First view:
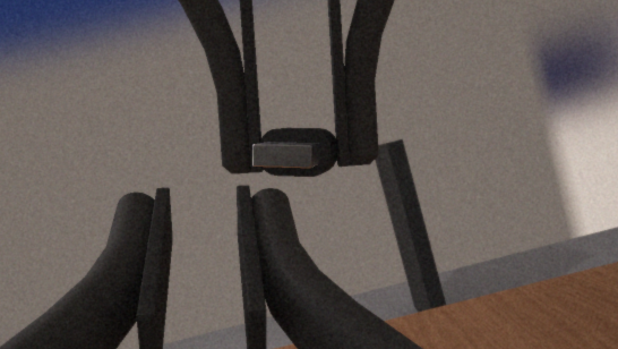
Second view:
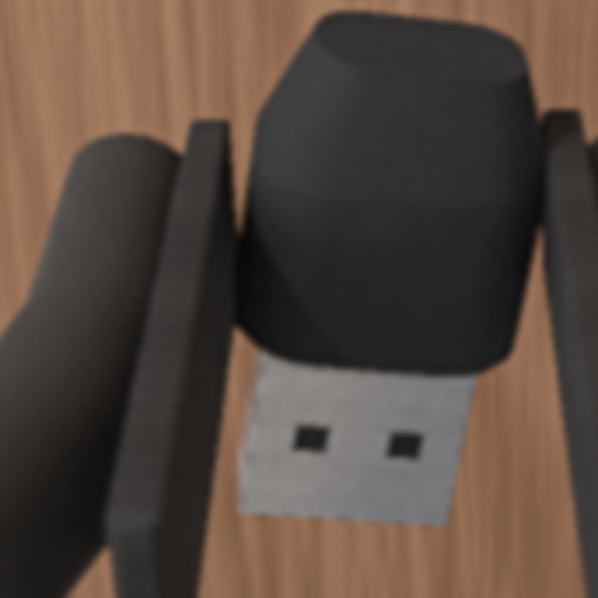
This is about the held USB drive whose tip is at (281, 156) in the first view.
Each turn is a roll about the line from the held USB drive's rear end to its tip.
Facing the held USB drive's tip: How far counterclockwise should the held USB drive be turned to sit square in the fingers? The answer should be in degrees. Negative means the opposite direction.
5.0
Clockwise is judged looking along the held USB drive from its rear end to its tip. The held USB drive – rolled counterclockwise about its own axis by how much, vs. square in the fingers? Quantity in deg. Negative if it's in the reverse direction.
5.0
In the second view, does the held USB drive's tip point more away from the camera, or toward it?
Away
